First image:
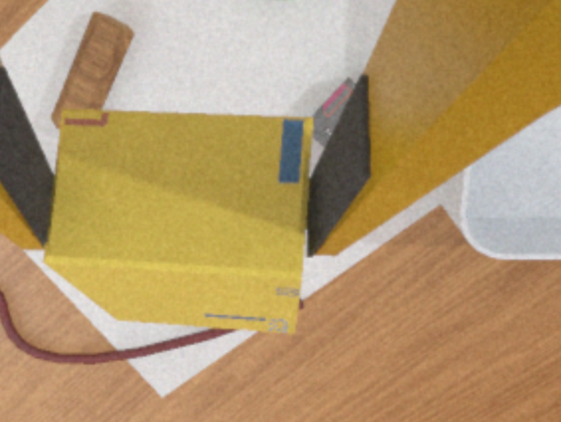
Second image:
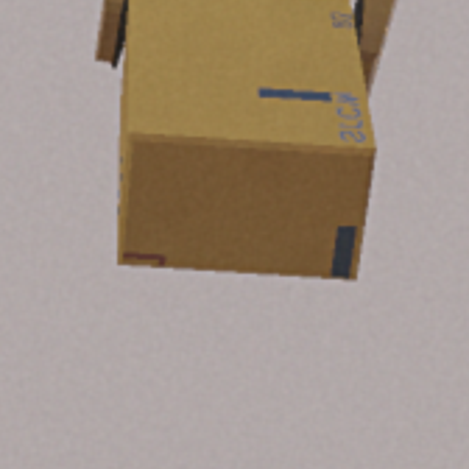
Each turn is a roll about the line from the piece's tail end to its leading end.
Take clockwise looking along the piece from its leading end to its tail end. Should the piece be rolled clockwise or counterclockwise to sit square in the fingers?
clockwise
